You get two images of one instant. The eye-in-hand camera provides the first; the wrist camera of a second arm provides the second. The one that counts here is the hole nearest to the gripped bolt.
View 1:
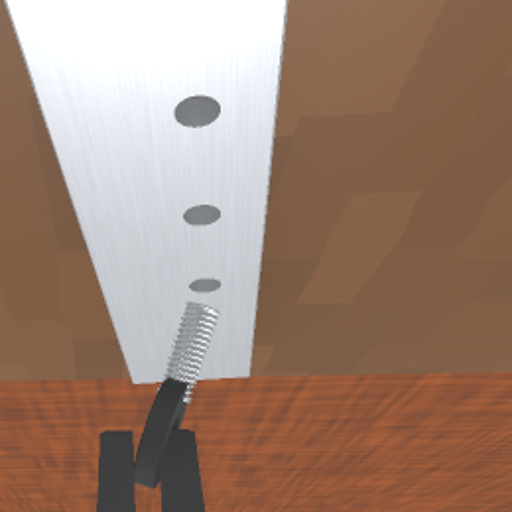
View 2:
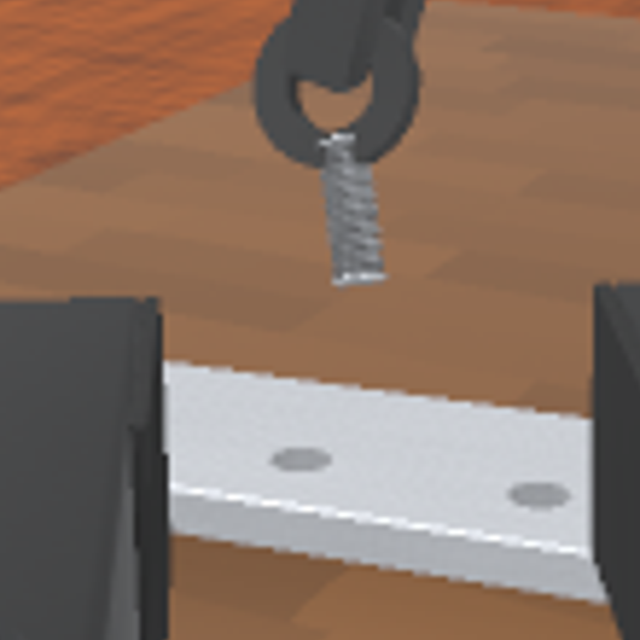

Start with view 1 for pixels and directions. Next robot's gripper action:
Tilt the gripped bolt's back end 21° right and 16° towards the camera, pivoting on its tip. Shift the gripped bolt 0.6 mm right and 7.0 mm away from the camera. Then guide it straight in.
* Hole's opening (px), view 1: (202, 215)
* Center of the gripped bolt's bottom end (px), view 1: (203, 307)
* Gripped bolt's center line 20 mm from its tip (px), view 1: (164, 424)
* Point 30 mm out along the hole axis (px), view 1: (210, 373)
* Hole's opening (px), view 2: (300, 459)
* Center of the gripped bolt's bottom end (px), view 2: (360, 282)
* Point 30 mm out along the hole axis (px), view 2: (295, 198)
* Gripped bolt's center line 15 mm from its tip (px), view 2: (343, 144)
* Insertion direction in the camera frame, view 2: [0.02, 0.96, 0.29]
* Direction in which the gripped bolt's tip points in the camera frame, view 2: [0.11, 0.98, -0.15]
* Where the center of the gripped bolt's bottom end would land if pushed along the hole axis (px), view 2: (362, 466)
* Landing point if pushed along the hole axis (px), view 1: (197, 193)

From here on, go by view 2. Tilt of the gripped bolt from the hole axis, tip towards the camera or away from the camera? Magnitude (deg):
26° towards

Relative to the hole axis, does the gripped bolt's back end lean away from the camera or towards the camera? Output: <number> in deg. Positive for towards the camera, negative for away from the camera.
-26
